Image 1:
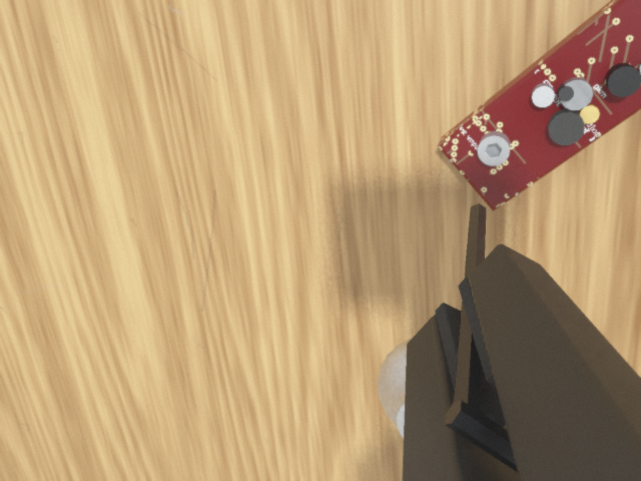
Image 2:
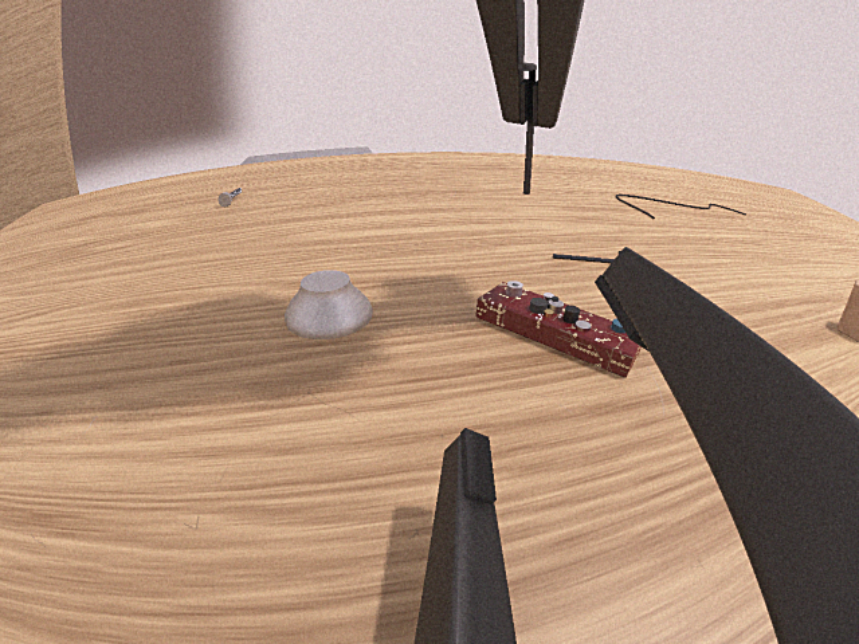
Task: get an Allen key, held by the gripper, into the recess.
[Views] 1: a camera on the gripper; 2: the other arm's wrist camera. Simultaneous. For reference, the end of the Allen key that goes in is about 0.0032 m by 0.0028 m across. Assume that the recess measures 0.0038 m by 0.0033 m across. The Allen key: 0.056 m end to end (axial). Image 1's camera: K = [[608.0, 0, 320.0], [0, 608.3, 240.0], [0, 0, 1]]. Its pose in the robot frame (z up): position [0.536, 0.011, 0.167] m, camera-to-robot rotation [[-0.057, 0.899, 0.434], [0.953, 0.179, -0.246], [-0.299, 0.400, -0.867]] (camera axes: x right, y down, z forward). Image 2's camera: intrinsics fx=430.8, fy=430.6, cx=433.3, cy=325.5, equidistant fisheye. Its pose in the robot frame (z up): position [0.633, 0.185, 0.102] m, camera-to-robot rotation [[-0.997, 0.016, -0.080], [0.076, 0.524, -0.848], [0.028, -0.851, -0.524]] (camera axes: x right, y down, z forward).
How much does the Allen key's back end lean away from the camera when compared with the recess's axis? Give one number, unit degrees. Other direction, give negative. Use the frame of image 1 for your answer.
3.0
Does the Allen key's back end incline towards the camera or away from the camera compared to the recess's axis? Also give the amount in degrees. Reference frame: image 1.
Away, 3.0°
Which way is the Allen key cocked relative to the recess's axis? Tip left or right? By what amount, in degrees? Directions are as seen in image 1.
Left, 3.3°
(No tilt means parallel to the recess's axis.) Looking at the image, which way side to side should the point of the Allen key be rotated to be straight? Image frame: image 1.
Right
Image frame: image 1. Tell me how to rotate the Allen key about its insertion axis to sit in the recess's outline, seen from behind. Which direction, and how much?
Clockwise, 13.9 degrees
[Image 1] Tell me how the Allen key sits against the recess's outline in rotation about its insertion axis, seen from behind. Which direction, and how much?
Counterclockwise, 13.9 degrees
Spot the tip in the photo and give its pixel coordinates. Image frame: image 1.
[477, 210]
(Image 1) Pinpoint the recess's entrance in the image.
[493, 151]
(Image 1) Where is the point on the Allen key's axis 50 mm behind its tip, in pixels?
[466, 393]
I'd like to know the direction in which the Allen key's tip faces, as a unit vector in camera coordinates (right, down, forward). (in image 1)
[0.25, -0.46, 0.86]
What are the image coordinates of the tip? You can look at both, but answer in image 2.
[526, 193]
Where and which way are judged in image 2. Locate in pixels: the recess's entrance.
[515, 284]
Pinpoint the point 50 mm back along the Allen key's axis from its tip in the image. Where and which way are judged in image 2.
[532, 77]
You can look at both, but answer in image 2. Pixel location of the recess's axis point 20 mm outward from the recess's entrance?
[520, 244]
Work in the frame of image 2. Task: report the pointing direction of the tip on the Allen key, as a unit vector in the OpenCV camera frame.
[0.02, 0.82, 0.57]
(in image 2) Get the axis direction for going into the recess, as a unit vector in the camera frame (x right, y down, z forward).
[-0.03, 0.85, 0.52]
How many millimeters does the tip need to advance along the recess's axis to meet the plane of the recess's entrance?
43 mm
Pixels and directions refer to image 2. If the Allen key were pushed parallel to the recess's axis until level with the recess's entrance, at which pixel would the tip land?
[516, 283]
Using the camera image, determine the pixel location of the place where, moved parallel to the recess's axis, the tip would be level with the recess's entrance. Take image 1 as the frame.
[490, 148]
